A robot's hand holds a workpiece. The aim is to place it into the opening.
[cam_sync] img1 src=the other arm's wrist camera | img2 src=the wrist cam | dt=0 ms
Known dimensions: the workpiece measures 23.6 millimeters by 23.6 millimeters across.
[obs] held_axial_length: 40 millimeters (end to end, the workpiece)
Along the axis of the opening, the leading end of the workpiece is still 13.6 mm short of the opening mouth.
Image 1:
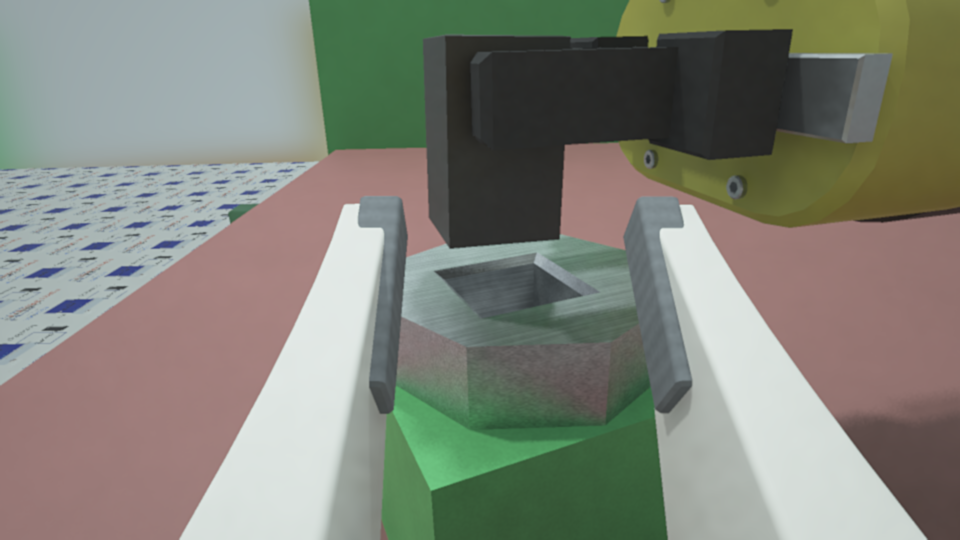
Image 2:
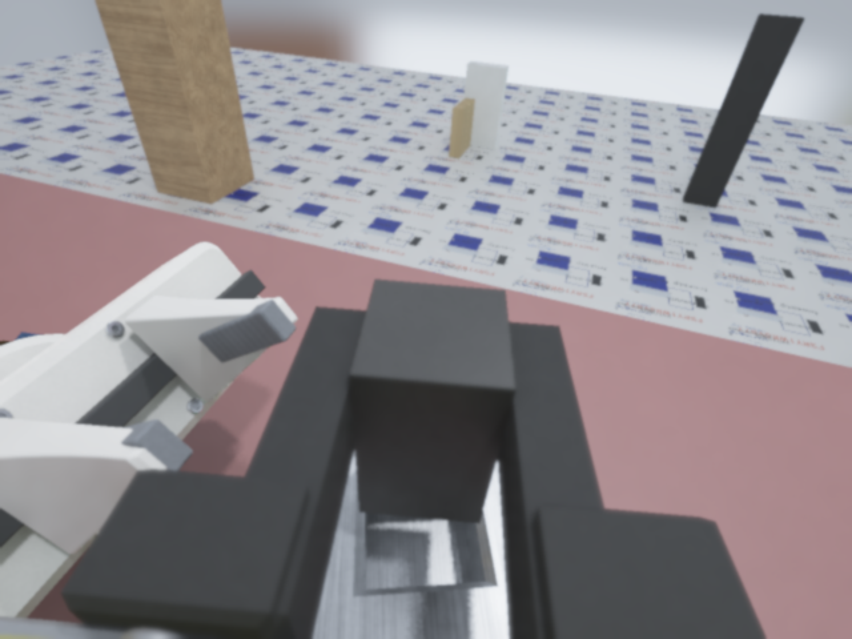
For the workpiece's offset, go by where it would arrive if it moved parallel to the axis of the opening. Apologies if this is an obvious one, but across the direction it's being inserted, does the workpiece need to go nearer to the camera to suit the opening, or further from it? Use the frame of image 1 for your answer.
further
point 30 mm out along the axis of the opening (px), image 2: (428, 438)
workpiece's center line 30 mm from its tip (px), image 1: (491, 87)
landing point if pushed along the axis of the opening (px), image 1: (491, 284)
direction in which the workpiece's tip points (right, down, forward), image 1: [0.00, 0.93, 0.36]
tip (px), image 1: (490, 228)
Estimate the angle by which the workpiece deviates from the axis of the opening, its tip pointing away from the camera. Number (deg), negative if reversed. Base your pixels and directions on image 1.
-1
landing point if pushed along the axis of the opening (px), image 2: (421, 499)
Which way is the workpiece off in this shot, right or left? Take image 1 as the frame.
It's off to the left.
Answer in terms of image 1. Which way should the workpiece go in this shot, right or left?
It should go right.
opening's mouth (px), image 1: (512, 281)
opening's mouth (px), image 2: (421, 521)
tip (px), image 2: (423, 465)
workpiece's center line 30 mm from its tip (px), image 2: (432, 368)
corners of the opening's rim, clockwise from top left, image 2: (365, 474), (468, 469), (487, 577), (363, 585)
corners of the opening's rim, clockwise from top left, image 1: (443, 272), (534, 255), (588, 290), (485, 312)
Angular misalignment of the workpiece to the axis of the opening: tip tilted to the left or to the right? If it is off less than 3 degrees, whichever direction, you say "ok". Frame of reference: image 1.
ok
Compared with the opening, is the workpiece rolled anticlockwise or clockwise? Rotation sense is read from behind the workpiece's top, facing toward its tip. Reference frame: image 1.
clockwise
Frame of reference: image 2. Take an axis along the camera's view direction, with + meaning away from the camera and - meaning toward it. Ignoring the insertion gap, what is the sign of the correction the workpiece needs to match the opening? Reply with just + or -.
-
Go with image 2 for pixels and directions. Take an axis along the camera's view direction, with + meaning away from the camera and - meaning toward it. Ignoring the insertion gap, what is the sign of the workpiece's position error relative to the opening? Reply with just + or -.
+
